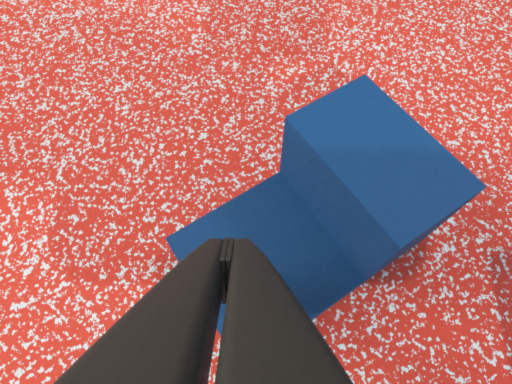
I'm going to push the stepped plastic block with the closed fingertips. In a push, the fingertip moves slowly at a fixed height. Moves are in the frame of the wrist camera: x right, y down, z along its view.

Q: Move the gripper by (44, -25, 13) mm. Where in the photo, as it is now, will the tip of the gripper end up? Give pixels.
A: (346, 186)

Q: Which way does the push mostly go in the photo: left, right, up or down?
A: right

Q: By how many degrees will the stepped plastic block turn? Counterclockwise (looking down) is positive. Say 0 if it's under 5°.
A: 0
